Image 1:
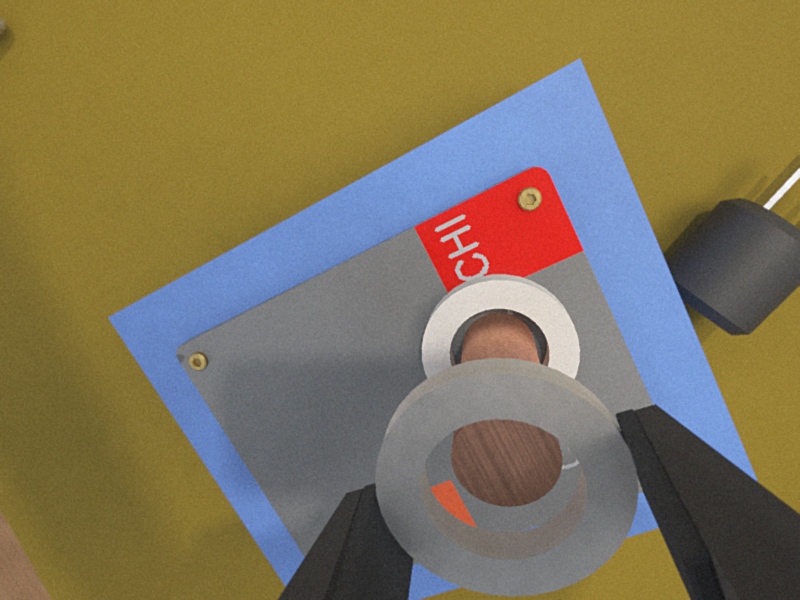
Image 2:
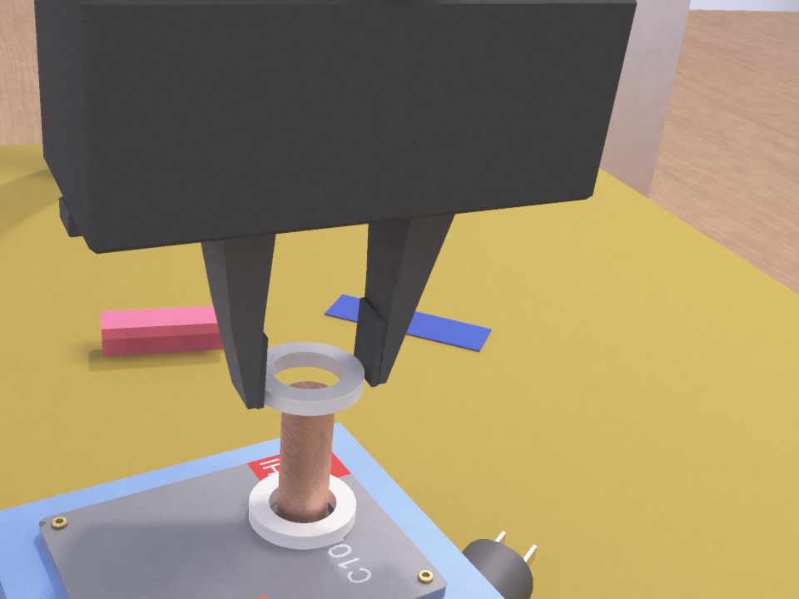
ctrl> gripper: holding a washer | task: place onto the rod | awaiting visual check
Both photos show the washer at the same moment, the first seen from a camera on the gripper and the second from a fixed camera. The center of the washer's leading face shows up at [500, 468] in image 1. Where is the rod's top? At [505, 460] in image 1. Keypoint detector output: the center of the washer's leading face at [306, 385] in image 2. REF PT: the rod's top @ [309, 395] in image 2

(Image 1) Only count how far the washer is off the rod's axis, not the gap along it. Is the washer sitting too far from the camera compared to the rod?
No
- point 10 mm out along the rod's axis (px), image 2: [310, 365]
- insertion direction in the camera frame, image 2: [-0.09, 0.89, 0.45]
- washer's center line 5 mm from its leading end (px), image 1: [501, 491]
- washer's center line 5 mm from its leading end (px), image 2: [307, 370]
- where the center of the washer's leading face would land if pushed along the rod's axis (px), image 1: [500, 456]
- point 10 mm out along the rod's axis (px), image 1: [509, 506]
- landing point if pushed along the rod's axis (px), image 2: [306, 393]
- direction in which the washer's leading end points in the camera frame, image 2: [-0.09, 0.89, 0.45]

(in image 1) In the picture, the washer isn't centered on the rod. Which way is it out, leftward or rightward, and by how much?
Leftward, 0.8 mm

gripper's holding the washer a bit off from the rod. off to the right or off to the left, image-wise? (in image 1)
to the left
